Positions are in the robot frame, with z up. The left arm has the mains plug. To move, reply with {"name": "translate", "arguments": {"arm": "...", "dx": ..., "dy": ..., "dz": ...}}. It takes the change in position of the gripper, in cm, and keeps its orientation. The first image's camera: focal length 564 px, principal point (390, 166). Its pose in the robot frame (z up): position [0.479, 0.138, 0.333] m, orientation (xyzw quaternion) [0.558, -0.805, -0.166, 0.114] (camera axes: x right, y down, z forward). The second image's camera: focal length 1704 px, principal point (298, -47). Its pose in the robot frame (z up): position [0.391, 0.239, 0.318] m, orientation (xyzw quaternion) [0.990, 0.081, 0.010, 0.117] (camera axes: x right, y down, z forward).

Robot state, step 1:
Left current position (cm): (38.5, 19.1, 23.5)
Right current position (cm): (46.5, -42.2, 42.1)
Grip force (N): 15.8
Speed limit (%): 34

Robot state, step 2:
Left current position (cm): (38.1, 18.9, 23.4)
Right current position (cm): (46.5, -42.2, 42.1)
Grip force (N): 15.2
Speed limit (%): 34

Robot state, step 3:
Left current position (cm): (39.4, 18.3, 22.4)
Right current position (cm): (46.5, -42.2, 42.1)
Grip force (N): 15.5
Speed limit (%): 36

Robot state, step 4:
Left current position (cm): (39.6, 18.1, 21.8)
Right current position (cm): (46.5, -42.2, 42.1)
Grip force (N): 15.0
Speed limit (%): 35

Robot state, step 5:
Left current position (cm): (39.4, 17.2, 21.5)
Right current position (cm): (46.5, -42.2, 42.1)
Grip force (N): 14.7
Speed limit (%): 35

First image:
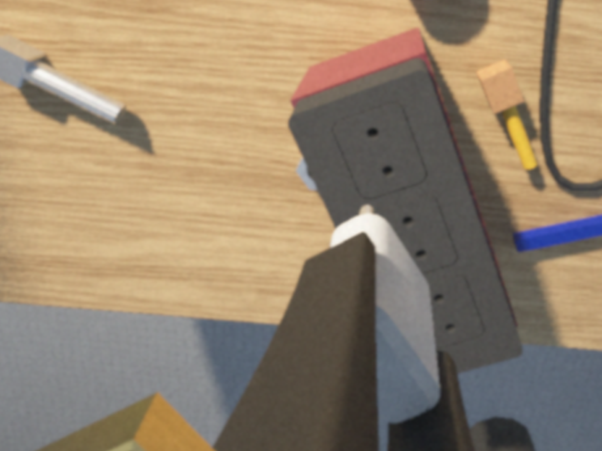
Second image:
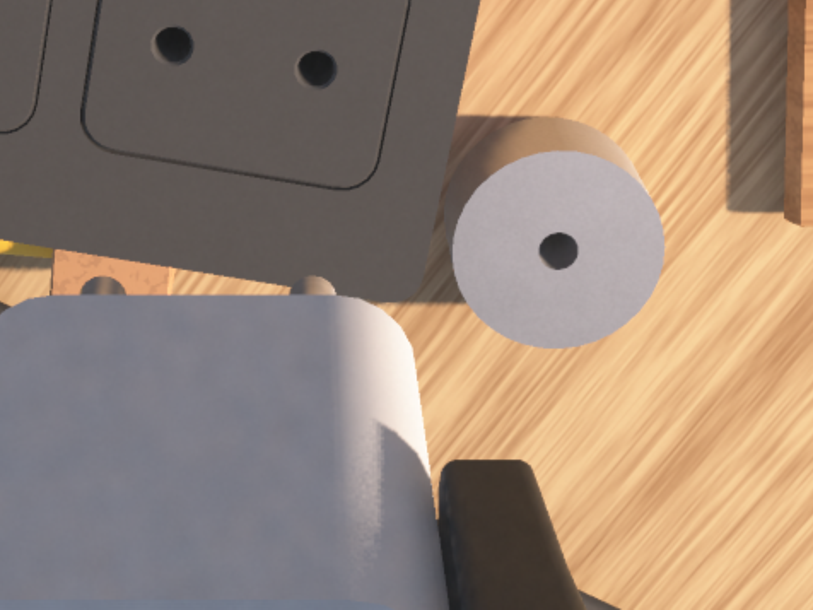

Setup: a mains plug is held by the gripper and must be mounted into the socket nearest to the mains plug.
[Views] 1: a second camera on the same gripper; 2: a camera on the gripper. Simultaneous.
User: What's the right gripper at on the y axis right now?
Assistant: -42.2 cm
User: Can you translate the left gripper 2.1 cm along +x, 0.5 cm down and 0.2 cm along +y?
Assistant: {"name": "translate", "arguments": {"arm": "left", "dx": 2.1, "dy": 0.2, "dz": -0.5}}
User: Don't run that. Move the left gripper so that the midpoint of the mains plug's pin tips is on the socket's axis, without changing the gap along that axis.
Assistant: {"name": "translate", "arguments": {"arm": "left", "dx": 0.1, "dy": 0.2, "dz": 0.0}}
